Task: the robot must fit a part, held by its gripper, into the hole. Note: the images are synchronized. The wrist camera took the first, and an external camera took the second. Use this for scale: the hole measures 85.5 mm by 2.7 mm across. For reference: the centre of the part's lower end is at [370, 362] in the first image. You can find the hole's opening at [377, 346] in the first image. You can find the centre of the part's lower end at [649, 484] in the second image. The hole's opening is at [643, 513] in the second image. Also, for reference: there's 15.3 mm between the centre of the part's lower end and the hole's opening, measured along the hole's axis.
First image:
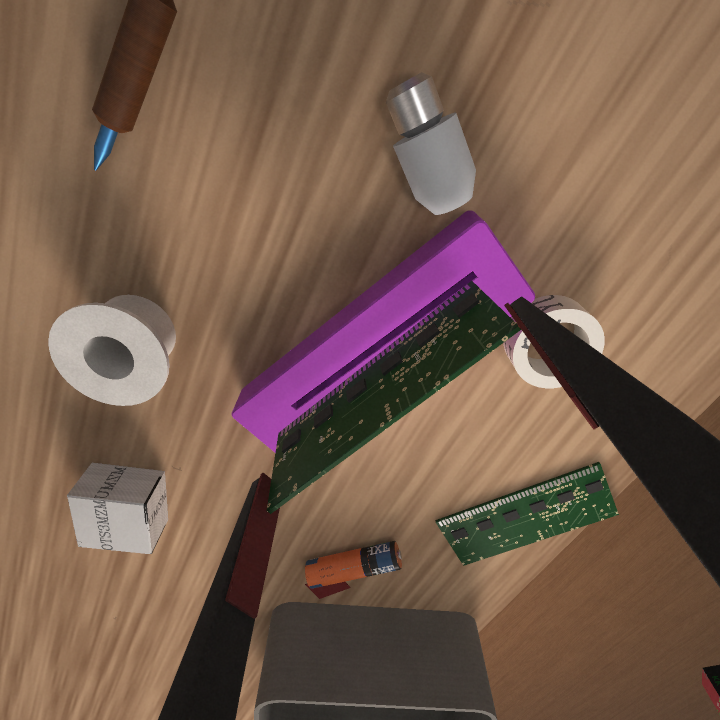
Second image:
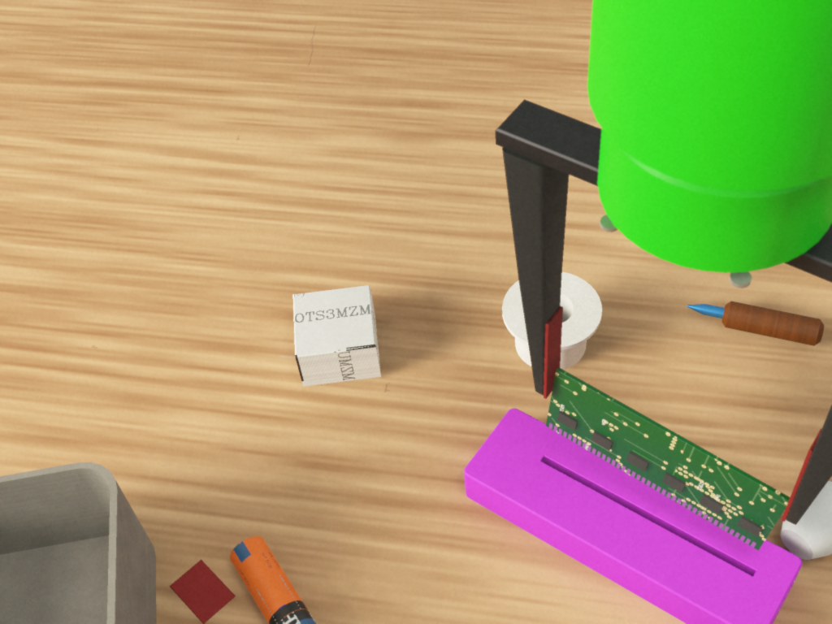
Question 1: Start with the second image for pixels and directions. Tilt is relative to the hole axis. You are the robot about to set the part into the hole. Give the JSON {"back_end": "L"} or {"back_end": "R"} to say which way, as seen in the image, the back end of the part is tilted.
{"back_end": "R"}
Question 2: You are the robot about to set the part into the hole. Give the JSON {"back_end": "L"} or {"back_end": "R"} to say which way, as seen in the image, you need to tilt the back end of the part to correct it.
{"back_end": "L"}
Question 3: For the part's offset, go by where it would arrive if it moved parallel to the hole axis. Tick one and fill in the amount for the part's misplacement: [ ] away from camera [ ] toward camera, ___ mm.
Away from camera, 3.1 mm
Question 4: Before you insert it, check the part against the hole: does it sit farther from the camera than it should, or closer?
Farther
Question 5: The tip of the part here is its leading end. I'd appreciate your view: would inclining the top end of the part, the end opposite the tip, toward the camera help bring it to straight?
No
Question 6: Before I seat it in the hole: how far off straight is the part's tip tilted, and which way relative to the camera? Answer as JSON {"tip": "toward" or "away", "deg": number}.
{"tip": "away", "deg": 2}
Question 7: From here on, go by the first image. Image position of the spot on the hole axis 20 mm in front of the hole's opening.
[378, 373]
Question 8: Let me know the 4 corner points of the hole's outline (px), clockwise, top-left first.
[293, 404], [470, 273], [474, 278], [297, 408]
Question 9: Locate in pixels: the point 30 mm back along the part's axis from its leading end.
[380, 410]
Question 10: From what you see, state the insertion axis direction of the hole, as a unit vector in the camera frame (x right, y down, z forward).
[0.00, -0.49, 0.87]
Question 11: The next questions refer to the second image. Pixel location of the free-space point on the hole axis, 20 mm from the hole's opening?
[649, 485]
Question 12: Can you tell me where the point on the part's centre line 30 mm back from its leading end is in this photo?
[664, 444]
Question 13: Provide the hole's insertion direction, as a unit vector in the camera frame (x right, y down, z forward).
[0.07, 0.63, 0.78]
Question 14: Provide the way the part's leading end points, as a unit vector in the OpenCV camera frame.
[0.01, 0.58, 0.82]
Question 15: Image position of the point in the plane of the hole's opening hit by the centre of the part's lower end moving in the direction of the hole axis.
[645, 505]
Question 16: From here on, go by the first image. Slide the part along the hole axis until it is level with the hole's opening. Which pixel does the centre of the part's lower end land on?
[369, 342]
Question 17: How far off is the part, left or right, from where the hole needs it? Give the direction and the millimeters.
2.6 mm left
